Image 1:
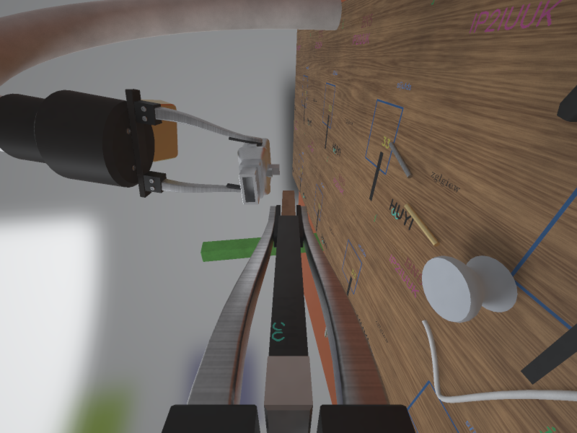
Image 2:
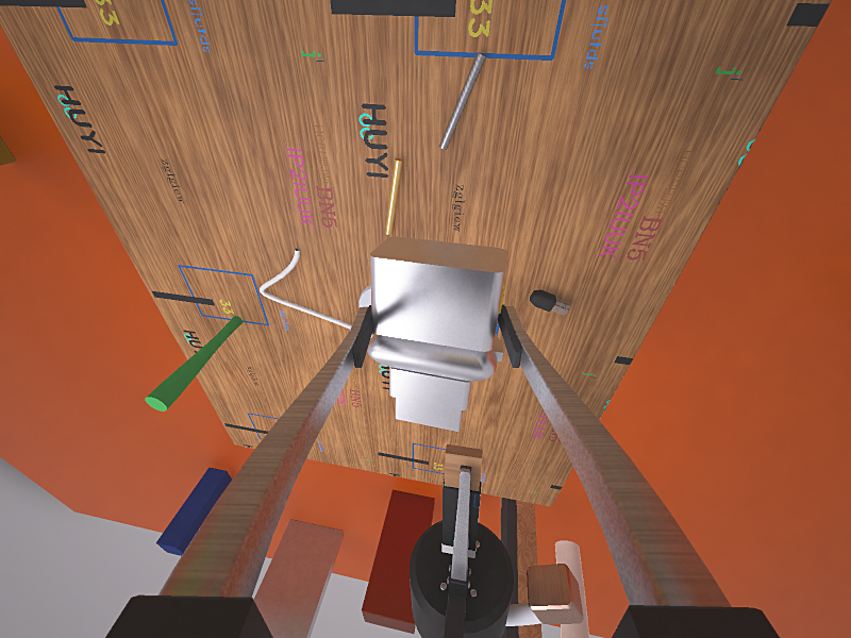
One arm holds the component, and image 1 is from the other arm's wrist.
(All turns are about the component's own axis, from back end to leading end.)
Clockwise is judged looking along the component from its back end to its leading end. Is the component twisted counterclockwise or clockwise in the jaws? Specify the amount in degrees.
12° clockwise
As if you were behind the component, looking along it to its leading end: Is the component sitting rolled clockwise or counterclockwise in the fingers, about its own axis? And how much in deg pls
12° clockwise
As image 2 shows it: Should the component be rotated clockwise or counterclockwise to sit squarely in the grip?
Counterclockwise
